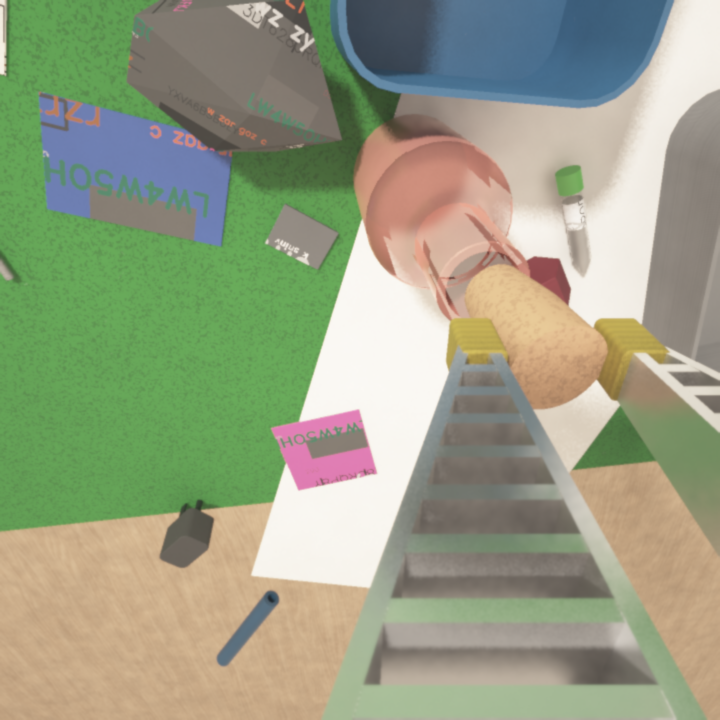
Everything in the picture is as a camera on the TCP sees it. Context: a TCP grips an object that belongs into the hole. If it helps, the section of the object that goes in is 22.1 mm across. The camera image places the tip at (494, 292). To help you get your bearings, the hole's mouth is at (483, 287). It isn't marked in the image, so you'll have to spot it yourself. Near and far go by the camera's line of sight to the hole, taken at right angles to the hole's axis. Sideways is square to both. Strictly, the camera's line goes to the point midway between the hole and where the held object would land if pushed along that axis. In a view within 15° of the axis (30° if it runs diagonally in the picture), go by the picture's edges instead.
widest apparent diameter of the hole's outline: 79 px
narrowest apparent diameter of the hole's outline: 65 px
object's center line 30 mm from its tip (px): (544, 354)
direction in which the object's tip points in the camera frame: [-0.18, -0.59, 0.79]
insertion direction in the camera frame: [-0.08, -0.56, 0.83]
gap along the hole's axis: 9 mm
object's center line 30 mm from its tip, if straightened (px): (534, 350)
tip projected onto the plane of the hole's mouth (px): (485, 279)
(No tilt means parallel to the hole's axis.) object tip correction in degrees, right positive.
3
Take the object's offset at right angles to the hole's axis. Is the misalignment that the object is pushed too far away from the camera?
No
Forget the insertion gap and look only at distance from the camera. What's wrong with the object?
Too close to the camera.
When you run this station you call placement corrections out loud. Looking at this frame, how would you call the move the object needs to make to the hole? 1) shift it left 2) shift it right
1
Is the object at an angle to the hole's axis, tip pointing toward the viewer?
yes
